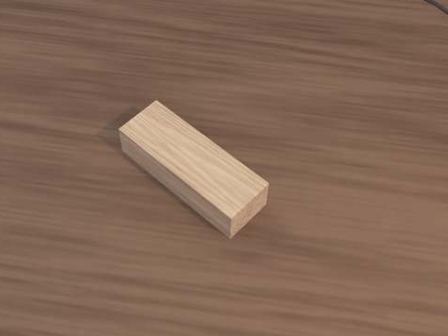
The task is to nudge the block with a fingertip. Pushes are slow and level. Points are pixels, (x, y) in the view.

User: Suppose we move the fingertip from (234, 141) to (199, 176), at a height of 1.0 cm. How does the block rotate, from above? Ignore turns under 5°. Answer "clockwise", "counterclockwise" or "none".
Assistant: clockwise
